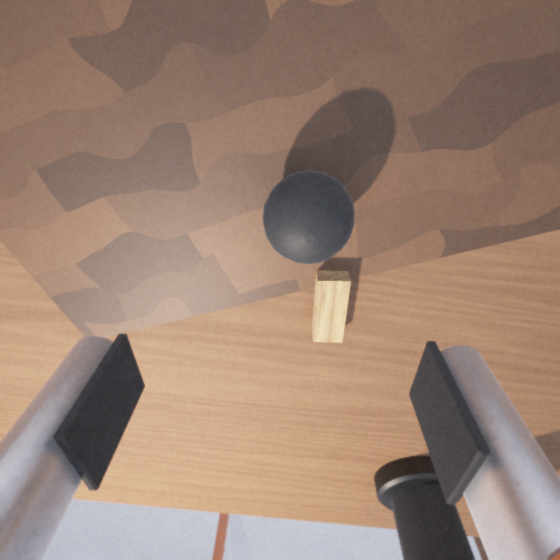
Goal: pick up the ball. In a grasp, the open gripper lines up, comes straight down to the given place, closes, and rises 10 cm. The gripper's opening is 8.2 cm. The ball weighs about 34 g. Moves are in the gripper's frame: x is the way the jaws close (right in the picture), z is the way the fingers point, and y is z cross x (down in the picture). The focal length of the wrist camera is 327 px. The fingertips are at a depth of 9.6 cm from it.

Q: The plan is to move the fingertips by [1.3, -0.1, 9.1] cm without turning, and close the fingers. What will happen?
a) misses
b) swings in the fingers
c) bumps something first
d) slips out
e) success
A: e
